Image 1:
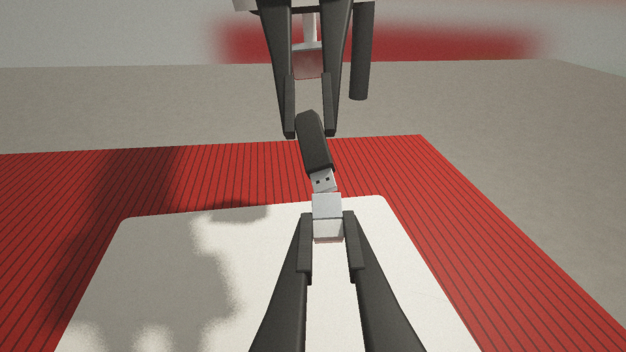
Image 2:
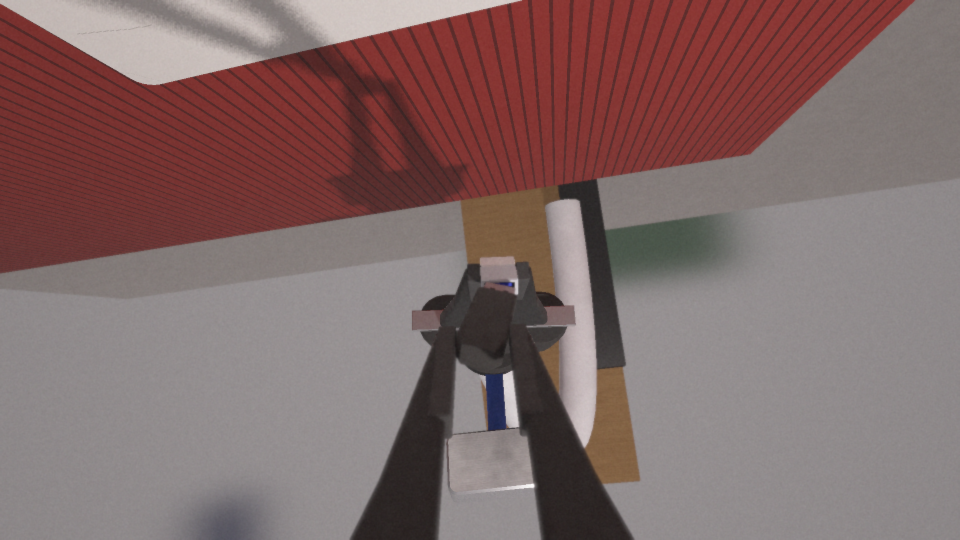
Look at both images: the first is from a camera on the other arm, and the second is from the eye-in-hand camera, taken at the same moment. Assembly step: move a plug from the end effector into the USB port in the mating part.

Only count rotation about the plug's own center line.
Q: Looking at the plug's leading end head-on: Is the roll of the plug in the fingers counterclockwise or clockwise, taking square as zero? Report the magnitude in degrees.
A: 11° counterclockwise
